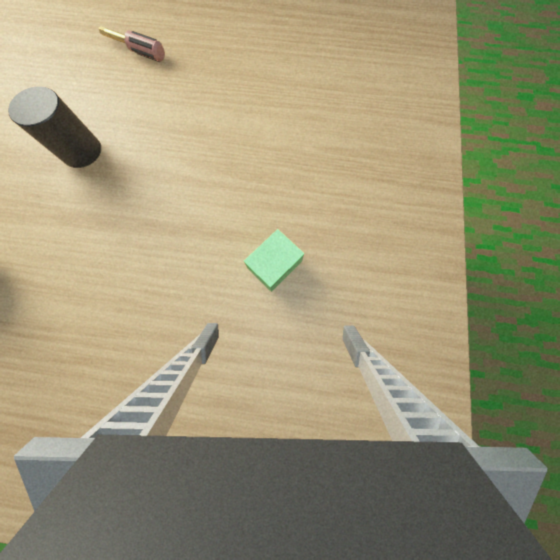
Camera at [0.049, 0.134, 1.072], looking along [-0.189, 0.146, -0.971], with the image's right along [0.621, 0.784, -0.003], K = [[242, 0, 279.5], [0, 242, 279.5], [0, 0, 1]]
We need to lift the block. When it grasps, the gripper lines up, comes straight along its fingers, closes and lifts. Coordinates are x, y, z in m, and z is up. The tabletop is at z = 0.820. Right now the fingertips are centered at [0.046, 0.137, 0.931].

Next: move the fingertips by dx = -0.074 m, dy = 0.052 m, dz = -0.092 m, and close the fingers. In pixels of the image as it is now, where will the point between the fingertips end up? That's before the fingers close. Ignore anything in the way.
[275, 245]

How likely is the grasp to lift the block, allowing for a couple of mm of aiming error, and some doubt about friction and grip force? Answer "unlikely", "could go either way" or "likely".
unlikely

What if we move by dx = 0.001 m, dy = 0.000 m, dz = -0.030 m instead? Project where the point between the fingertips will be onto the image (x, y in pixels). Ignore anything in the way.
[281, 333]

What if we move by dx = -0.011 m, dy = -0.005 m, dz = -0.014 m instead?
[264, 323]

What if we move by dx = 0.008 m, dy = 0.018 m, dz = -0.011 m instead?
[312, 324]

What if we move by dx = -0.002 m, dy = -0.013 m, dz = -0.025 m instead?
[264, 342]

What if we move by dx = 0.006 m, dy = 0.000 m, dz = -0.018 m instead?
[286, 340]

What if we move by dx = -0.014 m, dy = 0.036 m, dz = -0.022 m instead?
[308, 284]

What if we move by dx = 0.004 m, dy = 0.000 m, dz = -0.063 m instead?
[283, 337]

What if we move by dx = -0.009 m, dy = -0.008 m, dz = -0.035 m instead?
[264, 330]
